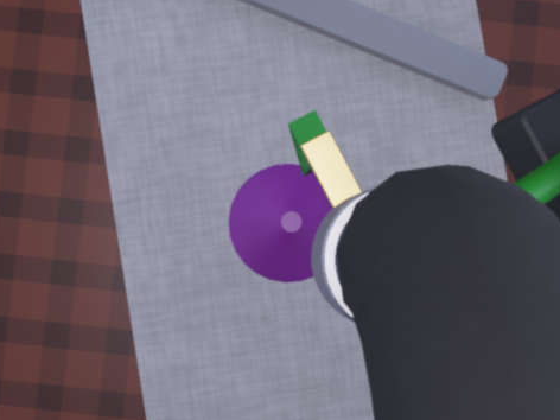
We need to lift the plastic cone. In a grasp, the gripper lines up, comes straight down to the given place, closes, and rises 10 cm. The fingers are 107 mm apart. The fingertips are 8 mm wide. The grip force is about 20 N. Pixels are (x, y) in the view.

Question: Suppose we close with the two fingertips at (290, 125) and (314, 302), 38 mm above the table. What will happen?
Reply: The fingers miss it, and close on air.
